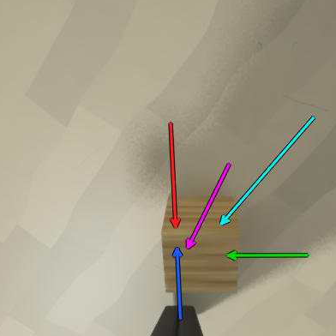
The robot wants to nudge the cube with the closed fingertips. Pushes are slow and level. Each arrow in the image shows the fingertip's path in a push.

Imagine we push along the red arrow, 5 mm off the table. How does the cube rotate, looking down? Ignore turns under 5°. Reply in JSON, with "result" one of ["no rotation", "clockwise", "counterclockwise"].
{"result": "counterclockwise"}
